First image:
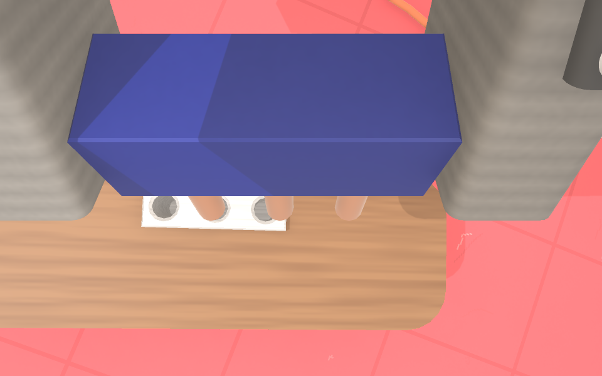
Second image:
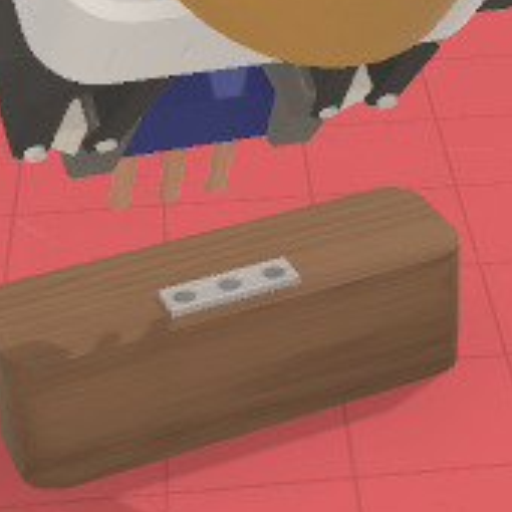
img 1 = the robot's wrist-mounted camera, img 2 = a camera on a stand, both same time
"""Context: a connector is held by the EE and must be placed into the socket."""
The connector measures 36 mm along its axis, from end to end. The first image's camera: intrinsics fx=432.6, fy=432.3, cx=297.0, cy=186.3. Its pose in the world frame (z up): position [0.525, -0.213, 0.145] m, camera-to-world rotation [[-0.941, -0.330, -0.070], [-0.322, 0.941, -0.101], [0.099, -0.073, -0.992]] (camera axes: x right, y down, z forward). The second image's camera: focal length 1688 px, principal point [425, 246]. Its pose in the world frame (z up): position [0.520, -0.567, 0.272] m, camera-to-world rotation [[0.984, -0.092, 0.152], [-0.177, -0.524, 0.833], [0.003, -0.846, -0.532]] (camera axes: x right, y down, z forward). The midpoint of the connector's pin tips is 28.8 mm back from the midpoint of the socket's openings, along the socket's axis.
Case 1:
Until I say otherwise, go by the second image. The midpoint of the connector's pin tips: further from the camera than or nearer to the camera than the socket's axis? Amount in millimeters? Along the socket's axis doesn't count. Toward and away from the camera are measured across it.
Nearer, 4.1 mm

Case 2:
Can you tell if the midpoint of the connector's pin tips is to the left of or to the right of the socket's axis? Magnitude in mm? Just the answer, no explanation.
Left, 13.1 mm

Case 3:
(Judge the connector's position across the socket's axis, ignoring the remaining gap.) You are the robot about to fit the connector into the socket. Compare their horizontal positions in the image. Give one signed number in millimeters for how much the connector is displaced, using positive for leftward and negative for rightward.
+13.1 mm

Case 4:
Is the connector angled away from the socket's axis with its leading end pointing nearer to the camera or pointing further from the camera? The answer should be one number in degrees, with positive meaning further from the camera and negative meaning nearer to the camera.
+16

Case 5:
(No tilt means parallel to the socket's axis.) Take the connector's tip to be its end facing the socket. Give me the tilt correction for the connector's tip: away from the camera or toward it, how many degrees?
Toward the camera, 16°

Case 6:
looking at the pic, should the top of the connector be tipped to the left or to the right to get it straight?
left

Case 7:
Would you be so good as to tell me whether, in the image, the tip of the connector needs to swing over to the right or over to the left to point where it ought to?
It needs to swing 11° over to the right.
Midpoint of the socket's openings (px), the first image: [215, 207]
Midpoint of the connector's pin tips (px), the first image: [280, 207]
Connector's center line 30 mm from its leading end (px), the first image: [270, 116]
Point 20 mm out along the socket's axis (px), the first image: [206, 205]
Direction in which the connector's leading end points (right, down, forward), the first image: [0.00, 0.39, 0.92]
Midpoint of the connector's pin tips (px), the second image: [167, 195]
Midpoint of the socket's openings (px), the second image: [229, 282]
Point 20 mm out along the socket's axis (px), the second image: [224, 213]
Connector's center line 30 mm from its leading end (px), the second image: [185, 102]
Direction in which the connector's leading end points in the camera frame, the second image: [-0.24, 0.67, 0.70]
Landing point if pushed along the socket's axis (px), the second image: [176, 295]
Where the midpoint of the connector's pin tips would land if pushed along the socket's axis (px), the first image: [272, 210]
